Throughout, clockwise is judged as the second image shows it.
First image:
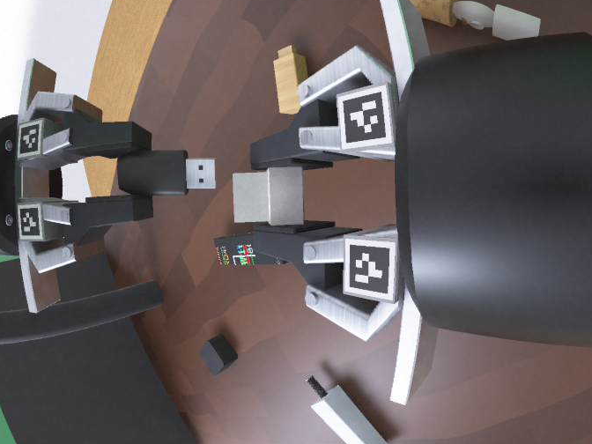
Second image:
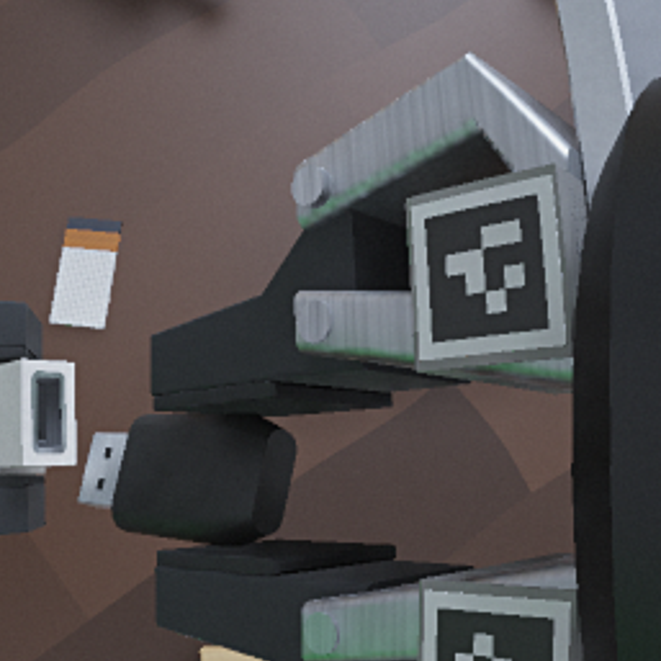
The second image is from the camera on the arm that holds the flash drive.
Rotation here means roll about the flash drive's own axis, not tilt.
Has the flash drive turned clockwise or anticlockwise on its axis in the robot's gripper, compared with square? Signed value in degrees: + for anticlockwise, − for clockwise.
-16
